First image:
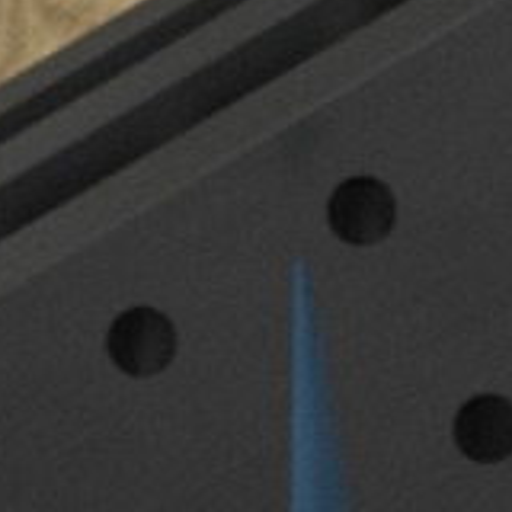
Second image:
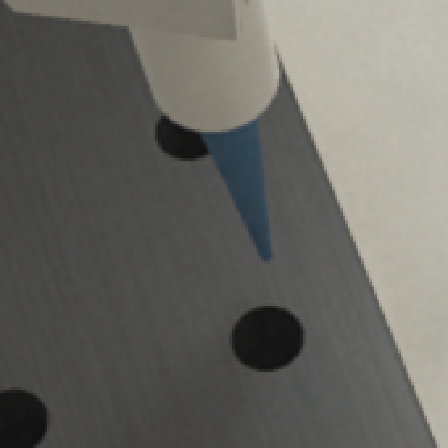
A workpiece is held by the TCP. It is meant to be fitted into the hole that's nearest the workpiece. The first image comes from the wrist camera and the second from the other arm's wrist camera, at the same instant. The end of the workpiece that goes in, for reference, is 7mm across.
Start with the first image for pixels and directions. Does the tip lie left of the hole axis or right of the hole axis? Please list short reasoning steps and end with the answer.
Tip at (302, 266), hole at (361, 210)
Gap along the axis ≈ 5.9 mm
Pushed straight in, it lands at (300, 219)
Its miss has a component of 61.8 px left
Scale that way ≈ 8.18 px/mm
Offset = 61.8 / 8.18 = 7.6 mm
=> Left

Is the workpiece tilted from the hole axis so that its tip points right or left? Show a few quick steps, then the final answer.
Tip at (302, 266)
20 mm back along its center line: (317, 476)
If it were straight, that would be at (309, 476)
The difference has a component of 8.1 px right
At about 10.66 px/mm, that's 8.1 / 10.66 = 0.8 mm
Its rear end leans asin(0.8 / 20) = 2° that way, so its tip points left
=> Left

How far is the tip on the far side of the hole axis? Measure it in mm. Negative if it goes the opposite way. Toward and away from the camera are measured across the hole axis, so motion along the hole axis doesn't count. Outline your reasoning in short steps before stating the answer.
The first image: tip at (302, 266), hole at (361, 210)
The second image: tip at (266, 256), hole at (267, 338)
Let g be the gap along the axis, d the offset away from the first image's camera, and s the offset to the right in the first image
s ≈ -7.6 mm
In the first image it looks 4.1 mm out along the axis: 0.68 g + 0.73 d + 0.03 s = 4.1
In the second image it looks 2.4 mm across the axis (right is positive): -0.93 d - 0.37 s = 2.4
Solving: g = 5.9 mm, d = 0.4 mm
=> +0.4

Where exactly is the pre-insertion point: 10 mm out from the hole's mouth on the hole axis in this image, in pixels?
(370, 293)

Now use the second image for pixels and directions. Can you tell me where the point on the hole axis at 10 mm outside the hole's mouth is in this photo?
(255, 296)

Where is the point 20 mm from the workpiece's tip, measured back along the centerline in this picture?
(239, 162)

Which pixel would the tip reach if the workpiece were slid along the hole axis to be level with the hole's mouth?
(273, 281)

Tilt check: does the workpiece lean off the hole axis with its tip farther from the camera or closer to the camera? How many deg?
2° farther

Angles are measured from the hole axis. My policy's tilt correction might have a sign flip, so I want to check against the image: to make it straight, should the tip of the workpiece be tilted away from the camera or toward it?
The tip should be tilted toward the camera.
